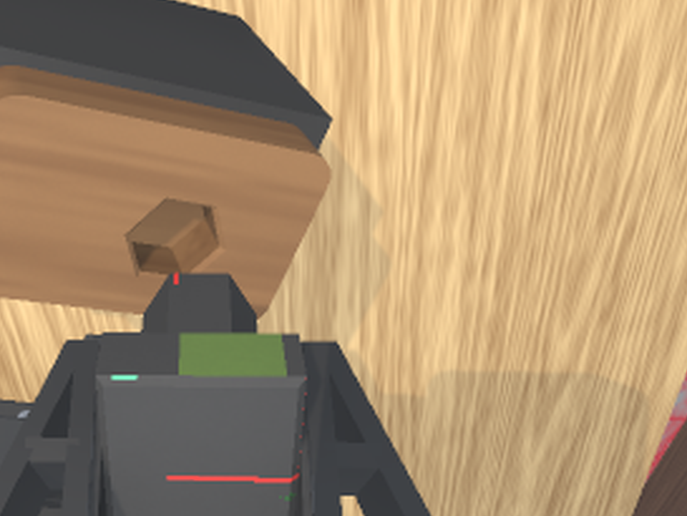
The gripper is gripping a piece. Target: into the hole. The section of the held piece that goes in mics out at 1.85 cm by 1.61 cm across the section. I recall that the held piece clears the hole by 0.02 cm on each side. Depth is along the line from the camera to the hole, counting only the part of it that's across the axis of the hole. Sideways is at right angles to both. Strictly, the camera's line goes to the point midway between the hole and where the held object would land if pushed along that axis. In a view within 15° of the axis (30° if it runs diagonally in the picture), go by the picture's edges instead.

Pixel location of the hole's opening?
(176, 242)
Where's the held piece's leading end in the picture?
(199, 310)
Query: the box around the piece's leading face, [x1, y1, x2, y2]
[153, 274, 246, 345]
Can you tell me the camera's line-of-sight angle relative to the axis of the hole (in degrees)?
37°
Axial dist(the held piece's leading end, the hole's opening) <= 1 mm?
No
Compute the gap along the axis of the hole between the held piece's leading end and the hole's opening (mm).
25 mm
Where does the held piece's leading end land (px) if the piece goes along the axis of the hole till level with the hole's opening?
(165, 230)
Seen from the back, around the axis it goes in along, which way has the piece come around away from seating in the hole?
Counterclockwise
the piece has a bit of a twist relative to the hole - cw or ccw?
ccw
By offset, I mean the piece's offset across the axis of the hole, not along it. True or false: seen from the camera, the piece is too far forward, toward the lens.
True
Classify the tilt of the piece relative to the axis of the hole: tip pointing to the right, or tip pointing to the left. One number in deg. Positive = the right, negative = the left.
13
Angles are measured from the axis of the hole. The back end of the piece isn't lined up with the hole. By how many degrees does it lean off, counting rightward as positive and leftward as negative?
-13°
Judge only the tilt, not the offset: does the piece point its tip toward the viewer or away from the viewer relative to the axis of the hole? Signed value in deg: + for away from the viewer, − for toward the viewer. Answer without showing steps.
10
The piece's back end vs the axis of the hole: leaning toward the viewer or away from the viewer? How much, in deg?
Toward, 10°
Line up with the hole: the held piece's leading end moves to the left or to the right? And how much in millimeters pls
Right, 1 mm
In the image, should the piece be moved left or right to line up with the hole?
Right
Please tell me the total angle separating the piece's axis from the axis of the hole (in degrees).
16°
